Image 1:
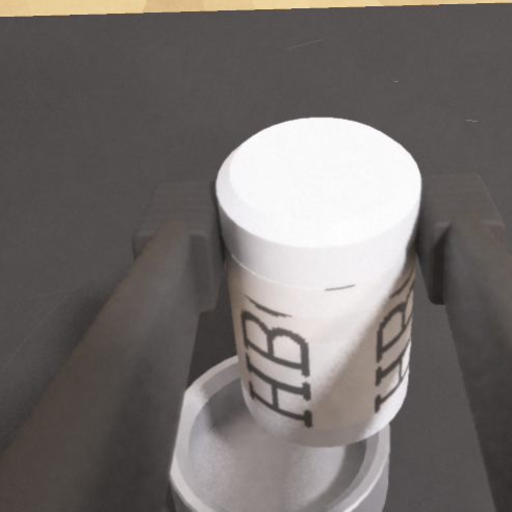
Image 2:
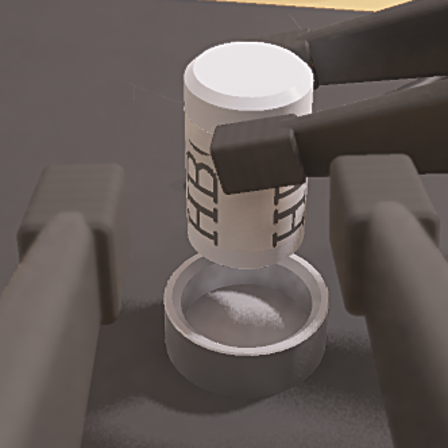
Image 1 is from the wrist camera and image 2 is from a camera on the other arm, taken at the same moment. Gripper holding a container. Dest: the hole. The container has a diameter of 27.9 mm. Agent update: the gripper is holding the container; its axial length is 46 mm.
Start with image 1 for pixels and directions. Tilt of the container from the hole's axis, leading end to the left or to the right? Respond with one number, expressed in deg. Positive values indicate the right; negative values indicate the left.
0
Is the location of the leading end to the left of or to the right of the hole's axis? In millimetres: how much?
right, 9 mm
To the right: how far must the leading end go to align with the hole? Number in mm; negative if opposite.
-9
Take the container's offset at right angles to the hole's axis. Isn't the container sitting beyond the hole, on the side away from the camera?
Yes
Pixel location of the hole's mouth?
(277, 431)
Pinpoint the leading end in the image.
(325, 384)
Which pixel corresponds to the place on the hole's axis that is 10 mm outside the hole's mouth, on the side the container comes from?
(274, 395)
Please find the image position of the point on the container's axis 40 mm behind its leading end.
(319, 203)
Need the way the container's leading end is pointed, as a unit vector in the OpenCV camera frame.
[0.00, 0.77, 0.63]
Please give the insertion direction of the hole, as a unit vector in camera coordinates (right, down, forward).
[0.00, 0.77, 0.63]
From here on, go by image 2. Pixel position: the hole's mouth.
(246, 294)
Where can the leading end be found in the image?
(245, 237)
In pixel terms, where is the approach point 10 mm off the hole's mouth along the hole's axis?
(247, 262)
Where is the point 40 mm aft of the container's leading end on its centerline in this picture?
(248, 93)
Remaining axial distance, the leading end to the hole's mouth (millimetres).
11 mm
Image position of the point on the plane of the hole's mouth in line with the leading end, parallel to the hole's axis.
(245, 270)
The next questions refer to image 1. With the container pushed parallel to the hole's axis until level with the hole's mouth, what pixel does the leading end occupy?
(326, 422)
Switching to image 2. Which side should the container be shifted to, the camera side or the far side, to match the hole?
The camera side, 9 mm.
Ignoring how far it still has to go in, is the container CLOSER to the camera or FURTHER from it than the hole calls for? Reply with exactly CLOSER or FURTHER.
FURTHER
